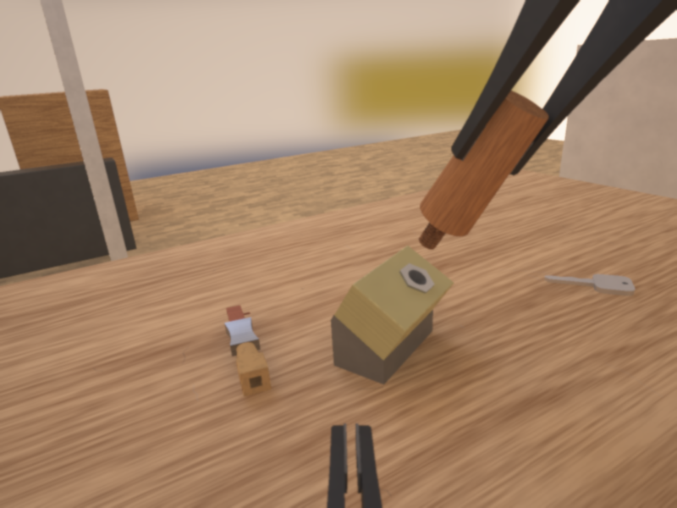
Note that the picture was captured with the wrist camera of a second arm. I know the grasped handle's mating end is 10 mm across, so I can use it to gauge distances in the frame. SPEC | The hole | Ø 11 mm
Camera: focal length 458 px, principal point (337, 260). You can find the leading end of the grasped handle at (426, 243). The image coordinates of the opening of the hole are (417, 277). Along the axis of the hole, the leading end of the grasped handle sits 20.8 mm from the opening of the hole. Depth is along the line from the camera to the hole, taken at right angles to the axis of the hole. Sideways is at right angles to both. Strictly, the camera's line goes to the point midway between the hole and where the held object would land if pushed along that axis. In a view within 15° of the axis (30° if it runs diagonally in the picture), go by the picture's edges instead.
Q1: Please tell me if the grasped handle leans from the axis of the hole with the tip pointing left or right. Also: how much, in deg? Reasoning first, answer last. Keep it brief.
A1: Tip at (426, 243)
50 mm back along its center line: (482, 162)
If it were straight, that would be at (482, 162)
The difference has a component of 0.0 px right
At about 2.3 px/mm, that's 0.0 / 2.3 = 0.0 mm
Its tail end leans asin(0.0 / 50) = 0° that way
Answer: 0°
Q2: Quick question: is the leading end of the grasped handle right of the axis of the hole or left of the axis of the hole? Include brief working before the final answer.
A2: Tip at (426, 243), hole at (417, 277)
Gap along the axis ≈ 20.8 mm
Pushed straight in, it lands at (407, 271)
Its miss has a component of 11.6 px left
Scale that way ≈ 1.89 px/mm
Offset = 11.6 / 1.89 = 6.1 mm
Answer: left
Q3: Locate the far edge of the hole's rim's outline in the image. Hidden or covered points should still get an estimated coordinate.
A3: (420, 272)
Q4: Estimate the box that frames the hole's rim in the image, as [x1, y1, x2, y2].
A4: [408, 269, 426, 285]
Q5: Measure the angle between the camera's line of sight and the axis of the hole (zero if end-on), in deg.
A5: 55°
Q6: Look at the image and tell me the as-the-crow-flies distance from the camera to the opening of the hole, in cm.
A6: 24.8 cm
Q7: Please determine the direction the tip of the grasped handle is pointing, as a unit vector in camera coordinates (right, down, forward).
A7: [-0.37, 0.69, 0.62]
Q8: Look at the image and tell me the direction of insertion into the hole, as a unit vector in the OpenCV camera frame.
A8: [-0.37, 0.69, 0.62]
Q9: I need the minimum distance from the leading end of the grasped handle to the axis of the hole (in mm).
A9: 6.2 mm
